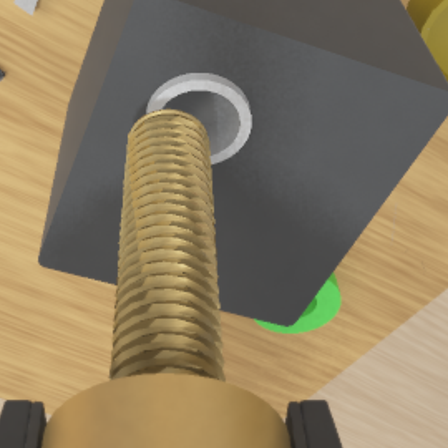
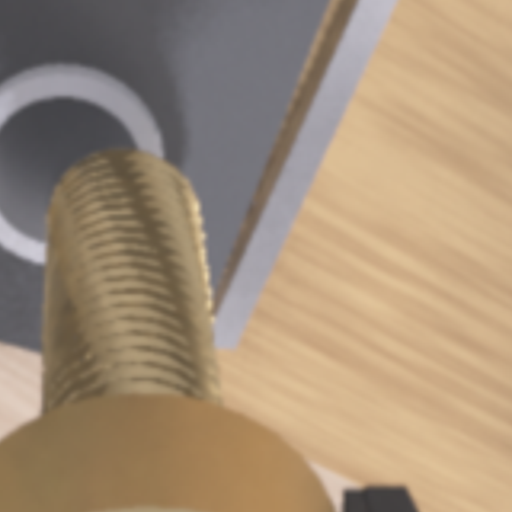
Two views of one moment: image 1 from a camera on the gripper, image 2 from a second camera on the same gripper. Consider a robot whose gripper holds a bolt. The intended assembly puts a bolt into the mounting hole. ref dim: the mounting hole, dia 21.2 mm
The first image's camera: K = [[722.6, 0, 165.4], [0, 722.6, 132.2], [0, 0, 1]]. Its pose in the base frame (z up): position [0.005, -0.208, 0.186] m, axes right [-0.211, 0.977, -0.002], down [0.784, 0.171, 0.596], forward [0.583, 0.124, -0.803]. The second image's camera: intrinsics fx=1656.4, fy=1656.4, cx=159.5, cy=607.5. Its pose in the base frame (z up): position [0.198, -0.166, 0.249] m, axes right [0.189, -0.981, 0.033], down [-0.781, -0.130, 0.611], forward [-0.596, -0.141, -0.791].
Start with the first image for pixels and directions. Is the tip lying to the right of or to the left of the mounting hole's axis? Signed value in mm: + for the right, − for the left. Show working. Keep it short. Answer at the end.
Tip at (168, 140), mounting hole at (198, 125)
Gap along the axis ≈ 9.4 mm
Pushed straight in, it lands at (168, 117)
Its miss has a component of 29.9 px to the left
Scale that way ≈ 3.95 px/mm
Offset = 29.9 / 3.95 = 7.6 mm
Final answer: -7.6
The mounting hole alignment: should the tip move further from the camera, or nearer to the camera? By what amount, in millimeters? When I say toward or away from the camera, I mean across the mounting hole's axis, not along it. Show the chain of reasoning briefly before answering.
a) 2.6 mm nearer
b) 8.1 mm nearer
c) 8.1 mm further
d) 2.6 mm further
The first image: tip at (168, 140), mounting hole at (198, 125)
The second image: tip at (122, 217), mounting hole at (64, 173)
Let g be the gap along the axis, d the offset away from the first image's camera, and s the offset to the right in the first image
s ≈ -7.6 mm
In the first image it looks 3.2 mm out along the axis: 0.59 g + 0.81 d + 0.03 s = 3.2
In the second image it looks 5.1 mm out along the axis: 0.39 g - 0.91 d + 0.12 s = 5.1
Solving: g = 9.4 mm, d = -2.6 mm
Final answer: d
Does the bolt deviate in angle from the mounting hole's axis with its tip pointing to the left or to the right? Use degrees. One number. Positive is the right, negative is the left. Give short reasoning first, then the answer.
Tip at (168, 140)
50 mm back along its center line: (167, 303)
If it were straight, that would be at (168, 302)
The difference has a component of 1.4 px to the left
At about 5.37 px/mm, that's 1.4 / 5.37 = 0.3 mm
Its tail end leans asin(0.3 / 50) = 0° that way
Final answer: 0
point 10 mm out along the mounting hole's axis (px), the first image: (199, 149)
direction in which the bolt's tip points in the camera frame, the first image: [0.01, -0.60, 0.80]
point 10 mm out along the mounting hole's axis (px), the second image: (63, 204)
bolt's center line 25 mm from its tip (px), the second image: (127, 306)
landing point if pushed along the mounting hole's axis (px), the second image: (121, 187)
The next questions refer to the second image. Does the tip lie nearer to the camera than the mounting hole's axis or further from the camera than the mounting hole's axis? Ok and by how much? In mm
further, 1.9 mm
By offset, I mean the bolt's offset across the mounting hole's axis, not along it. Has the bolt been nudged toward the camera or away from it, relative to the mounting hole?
Away from it
